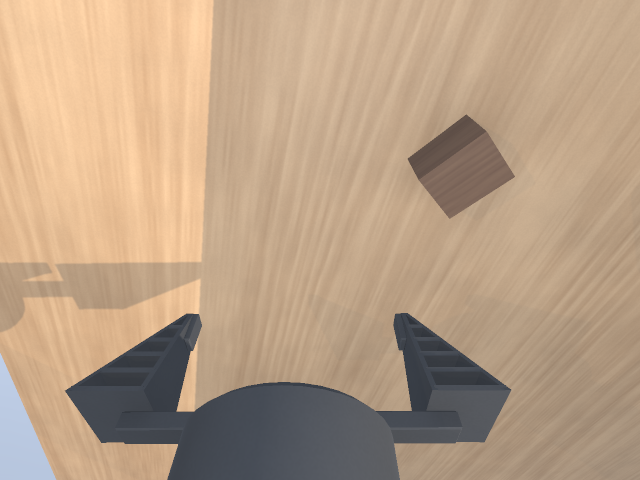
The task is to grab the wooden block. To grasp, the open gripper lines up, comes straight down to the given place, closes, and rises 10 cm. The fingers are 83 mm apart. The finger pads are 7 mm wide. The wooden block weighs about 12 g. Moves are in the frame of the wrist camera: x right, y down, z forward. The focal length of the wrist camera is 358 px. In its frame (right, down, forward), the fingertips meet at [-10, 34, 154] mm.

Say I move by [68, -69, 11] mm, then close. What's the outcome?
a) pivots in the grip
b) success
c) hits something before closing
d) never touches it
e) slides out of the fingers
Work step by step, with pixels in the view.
Open fingertips: [357, 165] and [537, 164]
Their height above the table: 9 mm
Way in: clear.
The fingers overlap it by 15 mm from their tips.
Width at the pads: 40 mm
Once gripped, the pads press on it head-on.
Weight: about 12 g
Center of mass: [457, 167], 0 mm horizontally from the middle of where it's gripped
The pads can hold that.
Answer: b
